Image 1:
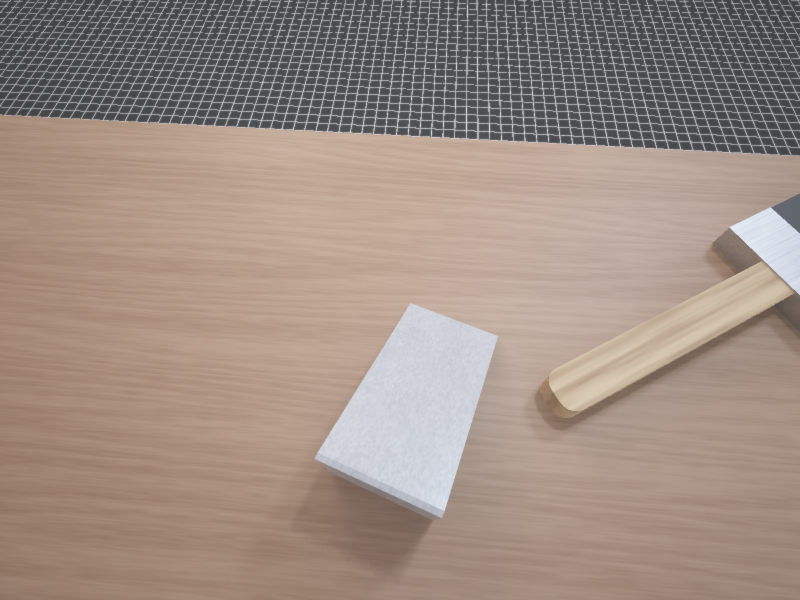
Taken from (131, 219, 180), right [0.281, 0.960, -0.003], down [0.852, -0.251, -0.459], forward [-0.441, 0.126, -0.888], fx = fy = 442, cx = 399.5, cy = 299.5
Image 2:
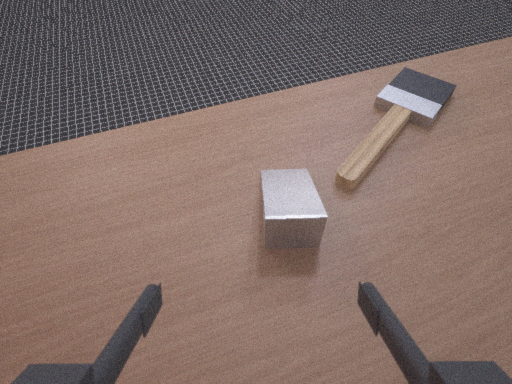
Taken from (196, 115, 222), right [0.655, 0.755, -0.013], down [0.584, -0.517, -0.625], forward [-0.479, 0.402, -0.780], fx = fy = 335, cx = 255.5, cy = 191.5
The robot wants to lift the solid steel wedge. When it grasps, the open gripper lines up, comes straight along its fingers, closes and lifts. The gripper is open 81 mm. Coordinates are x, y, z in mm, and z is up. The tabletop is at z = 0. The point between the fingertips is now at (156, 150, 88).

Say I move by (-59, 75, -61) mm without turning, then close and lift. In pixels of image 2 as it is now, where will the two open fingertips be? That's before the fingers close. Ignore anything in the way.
(228, 201) and (339, 200)

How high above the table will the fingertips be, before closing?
27 mm

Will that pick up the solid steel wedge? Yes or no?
Yes
